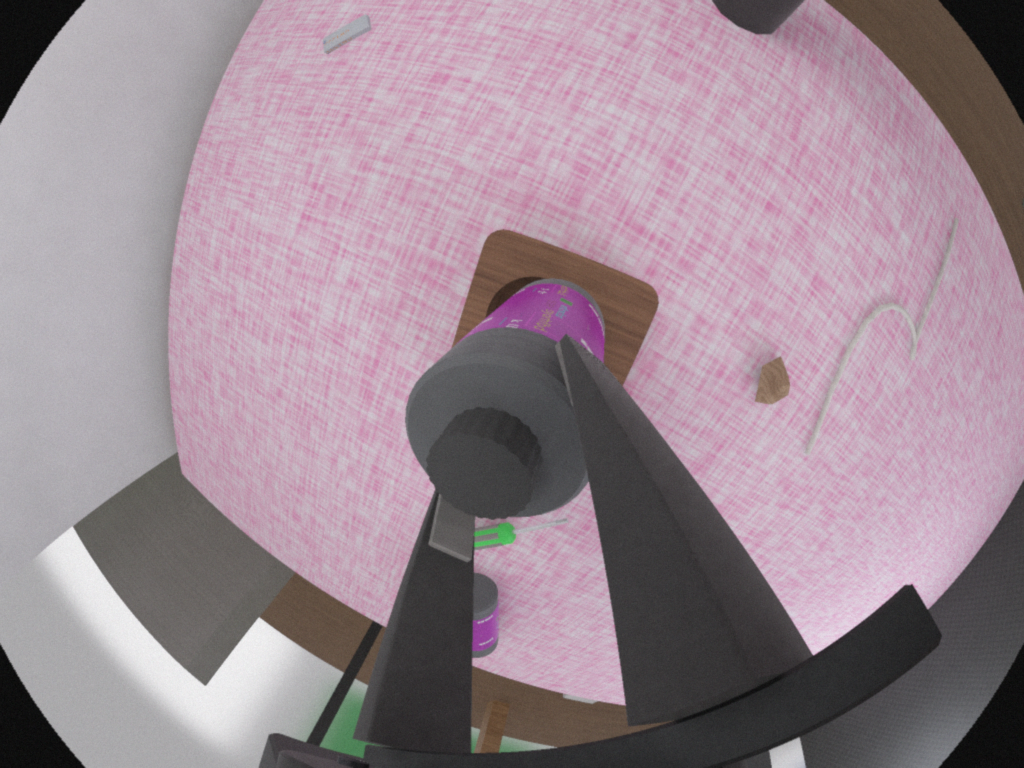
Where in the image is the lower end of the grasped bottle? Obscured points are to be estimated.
[553, 327]
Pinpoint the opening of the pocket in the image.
[532, 324]
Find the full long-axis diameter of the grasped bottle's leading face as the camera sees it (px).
93 px
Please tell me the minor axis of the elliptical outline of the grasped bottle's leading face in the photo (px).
87 px
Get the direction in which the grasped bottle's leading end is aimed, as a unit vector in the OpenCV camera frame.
[0.25, -0.43, 0.87]
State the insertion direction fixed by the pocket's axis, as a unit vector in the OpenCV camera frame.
[0.18, -0.34, 0.92]
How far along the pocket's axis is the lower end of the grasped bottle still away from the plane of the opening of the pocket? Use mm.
Hard to tell from nearly end-on: roughly 0 to 20 mm. A look from the side would help.
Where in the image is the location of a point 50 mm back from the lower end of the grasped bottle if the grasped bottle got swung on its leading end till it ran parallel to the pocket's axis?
[546, 351]
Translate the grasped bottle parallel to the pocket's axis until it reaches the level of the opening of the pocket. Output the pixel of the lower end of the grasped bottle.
[555, 323]
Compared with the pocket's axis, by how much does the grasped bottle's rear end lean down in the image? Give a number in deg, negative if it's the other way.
6.4
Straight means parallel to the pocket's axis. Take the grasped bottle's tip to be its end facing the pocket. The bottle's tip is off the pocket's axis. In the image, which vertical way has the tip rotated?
Up
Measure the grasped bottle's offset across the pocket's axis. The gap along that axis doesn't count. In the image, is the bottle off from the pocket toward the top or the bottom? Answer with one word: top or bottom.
top
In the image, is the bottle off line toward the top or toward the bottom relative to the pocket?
Toward the top
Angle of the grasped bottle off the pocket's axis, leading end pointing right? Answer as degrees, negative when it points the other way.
4.5
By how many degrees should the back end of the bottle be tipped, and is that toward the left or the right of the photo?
4.5°, toward the right.
